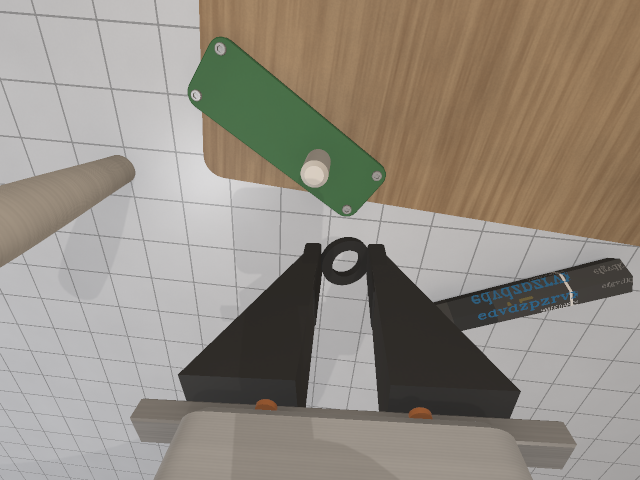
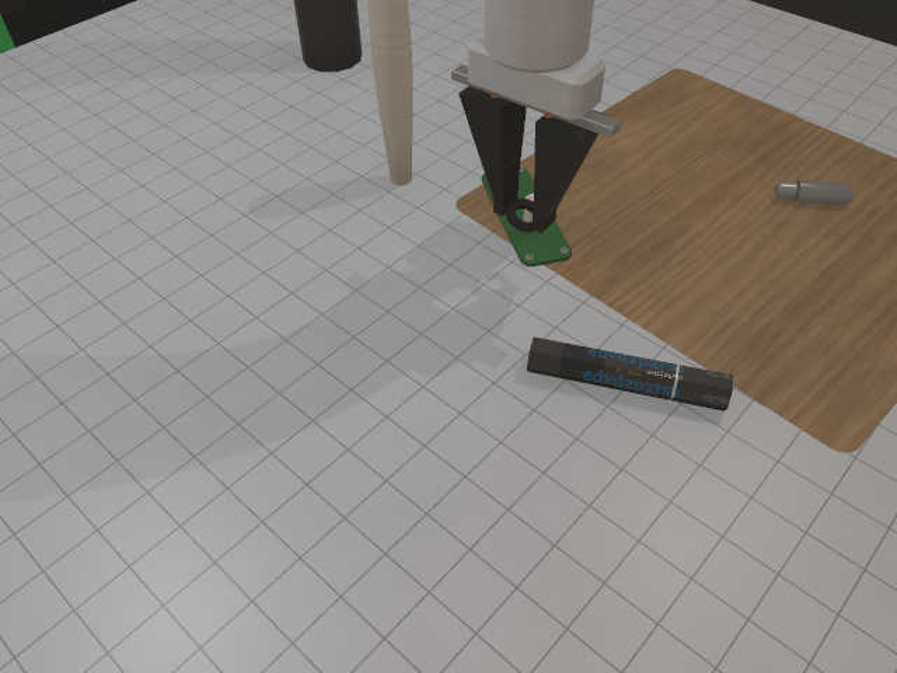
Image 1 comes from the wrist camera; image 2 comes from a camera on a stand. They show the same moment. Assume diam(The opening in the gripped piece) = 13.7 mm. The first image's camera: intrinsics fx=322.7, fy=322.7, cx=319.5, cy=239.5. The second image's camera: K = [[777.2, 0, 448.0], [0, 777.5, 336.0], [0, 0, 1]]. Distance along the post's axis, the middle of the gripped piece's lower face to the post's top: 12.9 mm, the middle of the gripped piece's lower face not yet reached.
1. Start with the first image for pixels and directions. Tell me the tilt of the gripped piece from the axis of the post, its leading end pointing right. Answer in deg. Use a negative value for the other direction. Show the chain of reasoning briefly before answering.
Leading end at [344, 259]
10 mm back along its center line: [351, 270]
If it were straight, that would be at [343, 271]
The difference has a component of 7.3 px right
At about 2.29 px/mm, that's 7.3 / 2.29 = 3.2 mm
Its tail end leans asin(3.2 / 10) = 19° that way, so its leading end points left
Answer: -19
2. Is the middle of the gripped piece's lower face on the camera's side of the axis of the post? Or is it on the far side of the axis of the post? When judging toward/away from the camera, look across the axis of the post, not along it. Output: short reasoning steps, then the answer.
The first image: leading end at [344, 259], post at [314, 175]
The second image: leading end at [523, 217], post at [534, 197]
Let g be the gap along the axis, d the offset away from the first image's camera, and s the offset to the right in the first image
s ≈ 18.1 mm
In the first image it looks 32.2 mm out along the axis: 0.3 g + 0.93 d - 0.19 s = 32.2
In the second image it looks -12.7 mm out along the axis: 0.8 g - 0.48 d - 0.36 s = -12.7
Solving: g = 12.8 mm, d = 34.2 mm
Answer: Far side
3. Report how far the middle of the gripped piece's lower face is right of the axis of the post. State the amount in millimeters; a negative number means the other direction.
18.1
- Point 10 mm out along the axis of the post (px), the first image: [311, 182]
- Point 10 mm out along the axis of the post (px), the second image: [535, 184]
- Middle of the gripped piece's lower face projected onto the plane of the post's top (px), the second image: [522, 233]
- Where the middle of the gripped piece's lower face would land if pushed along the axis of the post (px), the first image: [344, 245]
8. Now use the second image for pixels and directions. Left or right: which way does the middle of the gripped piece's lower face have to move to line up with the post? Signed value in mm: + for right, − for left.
6.0
